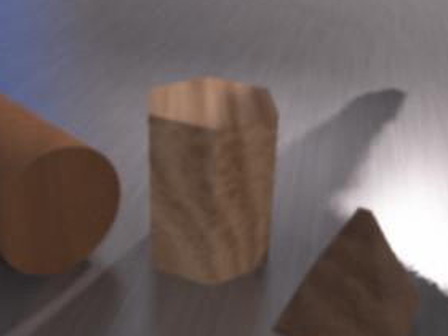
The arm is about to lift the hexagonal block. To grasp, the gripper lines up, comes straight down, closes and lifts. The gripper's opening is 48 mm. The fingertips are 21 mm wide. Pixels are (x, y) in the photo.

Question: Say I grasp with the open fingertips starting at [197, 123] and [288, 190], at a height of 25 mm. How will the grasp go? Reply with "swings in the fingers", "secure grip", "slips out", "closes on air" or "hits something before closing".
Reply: secure grip
